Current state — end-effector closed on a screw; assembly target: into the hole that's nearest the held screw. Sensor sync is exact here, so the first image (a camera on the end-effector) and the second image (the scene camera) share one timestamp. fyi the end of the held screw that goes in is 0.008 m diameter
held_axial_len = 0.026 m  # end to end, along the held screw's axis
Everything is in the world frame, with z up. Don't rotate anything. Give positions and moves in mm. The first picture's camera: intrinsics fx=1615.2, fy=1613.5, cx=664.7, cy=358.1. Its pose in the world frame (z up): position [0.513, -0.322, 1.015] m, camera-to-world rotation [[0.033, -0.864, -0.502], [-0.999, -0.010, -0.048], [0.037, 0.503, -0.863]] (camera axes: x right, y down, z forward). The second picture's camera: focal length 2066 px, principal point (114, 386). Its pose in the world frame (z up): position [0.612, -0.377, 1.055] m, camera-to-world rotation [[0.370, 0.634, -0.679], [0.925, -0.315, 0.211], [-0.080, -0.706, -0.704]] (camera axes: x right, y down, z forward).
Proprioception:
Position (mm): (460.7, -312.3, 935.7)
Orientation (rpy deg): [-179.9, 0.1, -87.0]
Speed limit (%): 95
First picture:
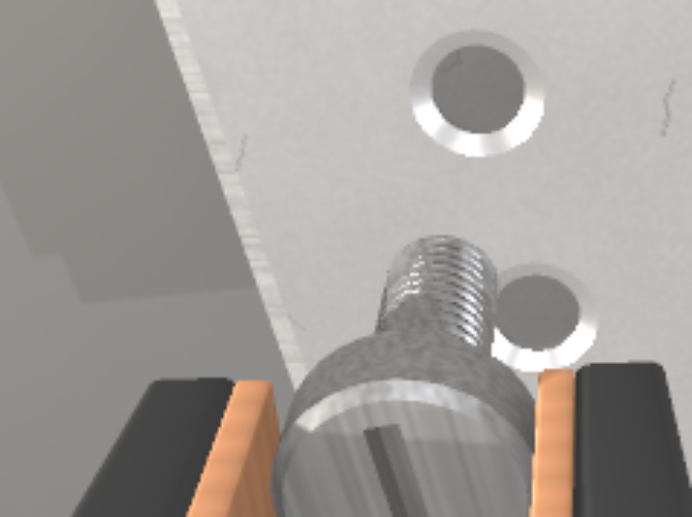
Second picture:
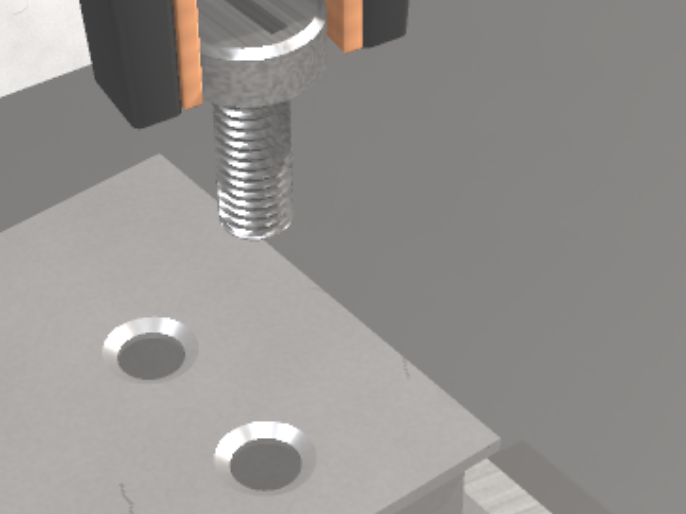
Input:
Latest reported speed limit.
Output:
95%
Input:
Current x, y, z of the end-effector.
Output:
(460.7, -312.3, 935.7)
